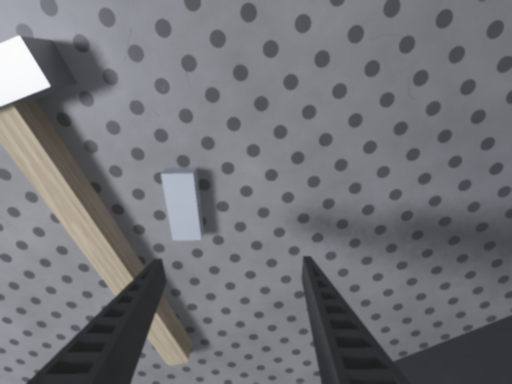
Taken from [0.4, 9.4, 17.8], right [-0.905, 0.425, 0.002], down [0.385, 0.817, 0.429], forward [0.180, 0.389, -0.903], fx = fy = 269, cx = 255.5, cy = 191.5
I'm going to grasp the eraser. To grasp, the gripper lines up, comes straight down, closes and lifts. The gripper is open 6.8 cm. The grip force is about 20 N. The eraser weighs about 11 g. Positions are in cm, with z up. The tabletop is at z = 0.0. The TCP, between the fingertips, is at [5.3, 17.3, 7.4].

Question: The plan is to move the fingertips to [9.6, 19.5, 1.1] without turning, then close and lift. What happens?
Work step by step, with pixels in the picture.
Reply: Open fingertips: [158, 252] and [246, 250]
Their height above the table: 1.1 cm
Way in: clear.
Between the pads: nothing. They close 0.4 cm to the side of it.
Answer: The fingers miss it, and close on air.
